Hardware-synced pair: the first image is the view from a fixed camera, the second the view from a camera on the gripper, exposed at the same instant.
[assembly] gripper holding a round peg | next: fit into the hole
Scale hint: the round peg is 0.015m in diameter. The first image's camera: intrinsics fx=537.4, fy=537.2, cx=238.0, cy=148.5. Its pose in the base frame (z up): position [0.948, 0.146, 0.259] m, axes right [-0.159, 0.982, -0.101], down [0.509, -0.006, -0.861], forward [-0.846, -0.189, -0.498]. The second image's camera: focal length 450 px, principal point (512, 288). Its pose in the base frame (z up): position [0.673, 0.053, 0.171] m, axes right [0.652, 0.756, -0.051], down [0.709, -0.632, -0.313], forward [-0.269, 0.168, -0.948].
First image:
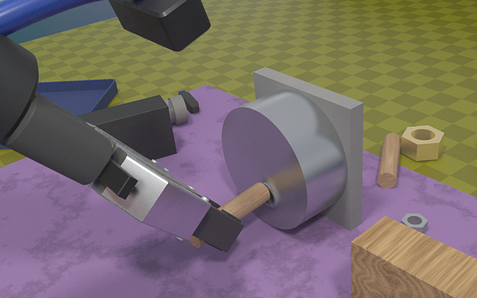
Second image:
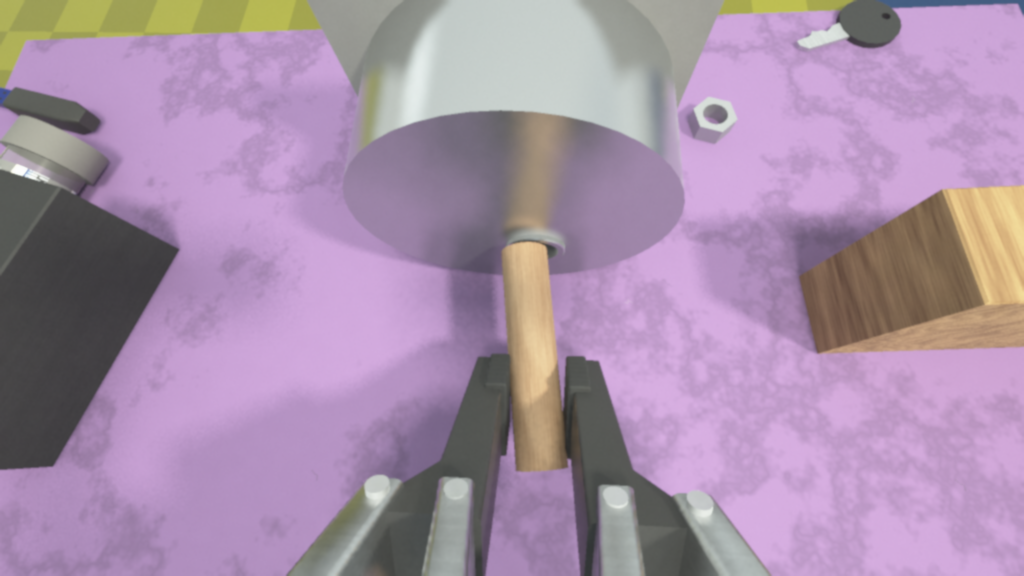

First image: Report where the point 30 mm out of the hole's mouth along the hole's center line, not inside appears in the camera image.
(234, 213)
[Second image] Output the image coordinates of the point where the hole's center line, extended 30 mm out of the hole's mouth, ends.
(532, 340)
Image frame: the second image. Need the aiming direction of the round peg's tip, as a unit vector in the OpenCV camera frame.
[-0.07, -0.95, 0.31]
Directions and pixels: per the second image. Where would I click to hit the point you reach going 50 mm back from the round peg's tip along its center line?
(536, 407)
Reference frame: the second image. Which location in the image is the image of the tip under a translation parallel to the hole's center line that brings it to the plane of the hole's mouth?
(524, 248)
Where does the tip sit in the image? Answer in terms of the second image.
(523, 251)
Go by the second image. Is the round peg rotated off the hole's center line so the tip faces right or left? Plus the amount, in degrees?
left, 6°
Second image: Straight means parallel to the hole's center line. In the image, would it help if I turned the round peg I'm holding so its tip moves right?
Yes
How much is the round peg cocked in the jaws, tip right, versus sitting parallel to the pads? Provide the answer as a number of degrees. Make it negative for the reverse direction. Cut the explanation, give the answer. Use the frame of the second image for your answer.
-6
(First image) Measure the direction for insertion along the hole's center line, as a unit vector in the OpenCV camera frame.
[0.79, -0.38, 0.49]
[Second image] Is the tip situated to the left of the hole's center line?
yes
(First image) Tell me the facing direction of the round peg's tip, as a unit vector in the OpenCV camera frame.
[0.72, -0.42, 0.56]
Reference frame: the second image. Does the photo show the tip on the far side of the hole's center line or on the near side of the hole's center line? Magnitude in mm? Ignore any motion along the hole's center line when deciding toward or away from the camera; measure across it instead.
near side, 2.2 mm
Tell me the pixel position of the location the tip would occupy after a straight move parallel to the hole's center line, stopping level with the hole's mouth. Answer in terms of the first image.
(263, 191)
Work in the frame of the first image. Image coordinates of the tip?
(262, 191)
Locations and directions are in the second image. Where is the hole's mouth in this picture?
(535, 251)
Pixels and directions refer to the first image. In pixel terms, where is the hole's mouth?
(267, 195)
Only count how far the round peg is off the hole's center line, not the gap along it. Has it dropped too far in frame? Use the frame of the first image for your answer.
No
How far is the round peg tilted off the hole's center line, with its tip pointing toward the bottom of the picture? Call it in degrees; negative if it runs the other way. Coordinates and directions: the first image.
-4
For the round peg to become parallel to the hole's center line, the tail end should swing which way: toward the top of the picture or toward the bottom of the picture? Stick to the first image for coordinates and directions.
up
